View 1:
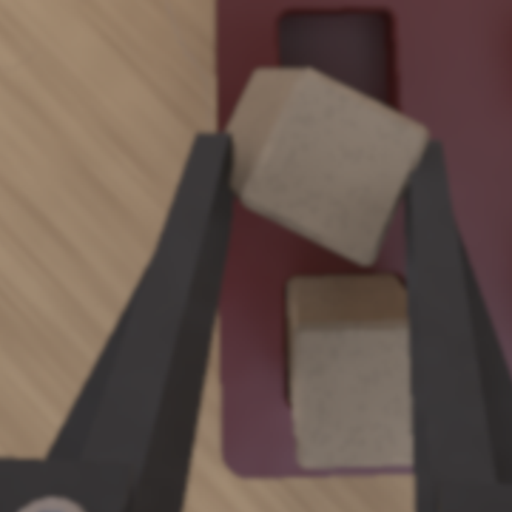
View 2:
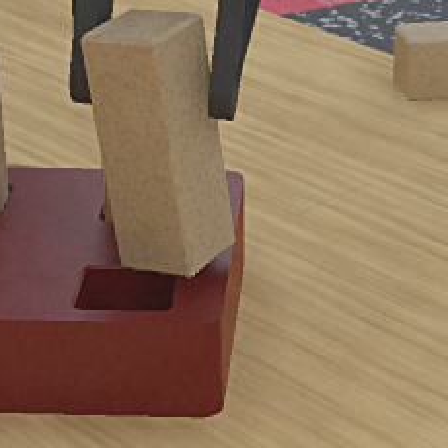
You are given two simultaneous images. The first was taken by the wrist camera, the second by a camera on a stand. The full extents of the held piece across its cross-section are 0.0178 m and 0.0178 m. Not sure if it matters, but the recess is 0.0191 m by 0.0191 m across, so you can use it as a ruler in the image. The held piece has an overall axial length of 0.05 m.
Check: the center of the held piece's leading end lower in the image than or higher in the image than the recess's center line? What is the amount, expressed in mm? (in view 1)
Lower, 11 mm

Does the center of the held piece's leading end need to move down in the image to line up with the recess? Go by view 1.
No

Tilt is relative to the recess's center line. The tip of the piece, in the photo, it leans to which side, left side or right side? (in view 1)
left

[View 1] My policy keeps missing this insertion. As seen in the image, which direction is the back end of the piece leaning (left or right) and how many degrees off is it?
Right, 7 degrees

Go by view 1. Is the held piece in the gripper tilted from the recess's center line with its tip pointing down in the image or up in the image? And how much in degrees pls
0°

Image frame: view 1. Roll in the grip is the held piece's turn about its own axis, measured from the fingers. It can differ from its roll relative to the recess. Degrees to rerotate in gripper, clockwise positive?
-25°

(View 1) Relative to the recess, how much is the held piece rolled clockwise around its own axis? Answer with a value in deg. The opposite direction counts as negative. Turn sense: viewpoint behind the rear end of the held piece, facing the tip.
+28

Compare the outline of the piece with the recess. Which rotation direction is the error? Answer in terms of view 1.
Clockwise
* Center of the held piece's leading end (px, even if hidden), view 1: (281, 142)
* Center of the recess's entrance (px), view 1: (338, 69)
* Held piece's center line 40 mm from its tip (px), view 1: (324, 160)
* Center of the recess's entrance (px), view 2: (126, 287)
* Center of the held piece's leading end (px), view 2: (179, 256)
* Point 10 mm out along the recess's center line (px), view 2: (124, 241)
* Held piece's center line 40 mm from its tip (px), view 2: (148, 70)
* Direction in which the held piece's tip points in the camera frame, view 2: [0.12, 0.87, 0.48]
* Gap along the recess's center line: 2 mm
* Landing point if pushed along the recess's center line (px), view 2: (179, 263)
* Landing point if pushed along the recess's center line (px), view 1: (281, 141)

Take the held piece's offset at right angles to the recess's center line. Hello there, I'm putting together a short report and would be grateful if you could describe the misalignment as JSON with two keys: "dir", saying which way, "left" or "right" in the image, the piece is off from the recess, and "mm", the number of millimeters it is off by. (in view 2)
{"dir": "right", "mm": 11}

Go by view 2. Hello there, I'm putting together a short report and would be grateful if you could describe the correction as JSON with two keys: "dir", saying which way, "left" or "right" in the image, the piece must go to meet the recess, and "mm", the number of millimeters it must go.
{"dir": "left", "mm": 11}

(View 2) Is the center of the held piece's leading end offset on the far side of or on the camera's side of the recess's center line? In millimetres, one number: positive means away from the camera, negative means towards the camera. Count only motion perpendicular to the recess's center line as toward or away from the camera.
+10

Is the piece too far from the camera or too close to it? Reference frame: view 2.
Too far from the camera, by 10 mm.
